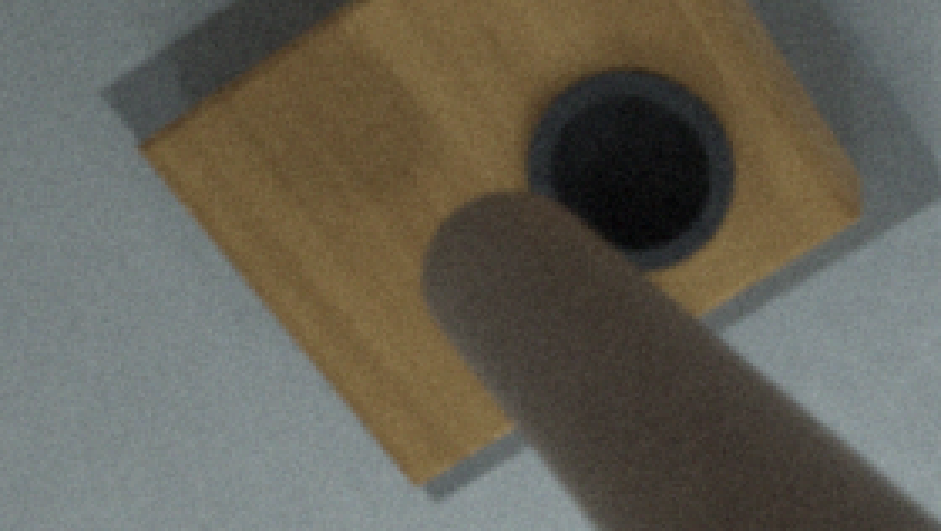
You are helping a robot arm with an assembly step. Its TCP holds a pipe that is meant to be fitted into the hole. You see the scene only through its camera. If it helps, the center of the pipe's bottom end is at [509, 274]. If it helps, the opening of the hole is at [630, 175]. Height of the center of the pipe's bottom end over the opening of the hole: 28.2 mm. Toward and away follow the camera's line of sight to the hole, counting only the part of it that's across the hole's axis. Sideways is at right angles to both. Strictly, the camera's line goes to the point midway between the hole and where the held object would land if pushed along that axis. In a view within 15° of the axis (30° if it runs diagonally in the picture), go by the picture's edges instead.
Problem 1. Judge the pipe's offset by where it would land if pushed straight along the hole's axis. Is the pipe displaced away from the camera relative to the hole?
Yes

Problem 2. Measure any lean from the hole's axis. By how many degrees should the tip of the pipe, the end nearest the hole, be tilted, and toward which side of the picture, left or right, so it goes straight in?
22° to the right

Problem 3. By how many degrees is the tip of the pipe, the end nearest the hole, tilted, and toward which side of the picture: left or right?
22° to the left
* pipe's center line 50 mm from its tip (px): [670, 441]
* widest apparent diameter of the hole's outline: 164 px
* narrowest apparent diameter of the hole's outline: 153 px
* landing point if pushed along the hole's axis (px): [552, 201]
